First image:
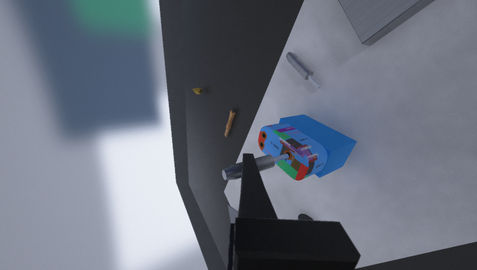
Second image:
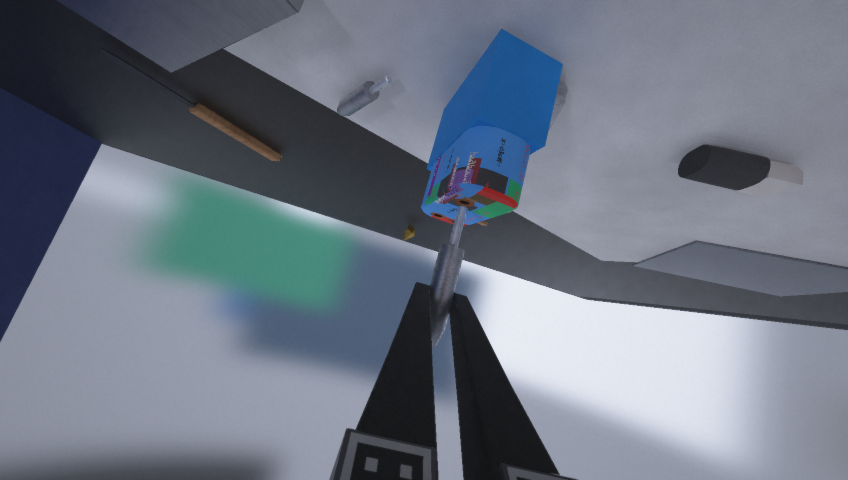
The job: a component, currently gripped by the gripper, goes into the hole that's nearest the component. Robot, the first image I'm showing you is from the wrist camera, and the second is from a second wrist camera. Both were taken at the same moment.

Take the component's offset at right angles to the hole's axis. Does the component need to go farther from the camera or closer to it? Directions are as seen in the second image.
Farther from the camera, by 1.7 mm.
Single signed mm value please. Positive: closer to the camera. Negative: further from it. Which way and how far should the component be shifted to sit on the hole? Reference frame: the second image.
-1.7
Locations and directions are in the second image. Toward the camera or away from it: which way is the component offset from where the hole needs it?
Toward
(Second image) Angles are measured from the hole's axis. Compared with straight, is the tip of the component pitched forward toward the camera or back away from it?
The tip is pitched forward toward the camera.
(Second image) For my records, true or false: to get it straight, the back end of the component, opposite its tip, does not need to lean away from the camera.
True
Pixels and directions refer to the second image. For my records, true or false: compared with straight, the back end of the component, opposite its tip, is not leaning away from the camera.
False
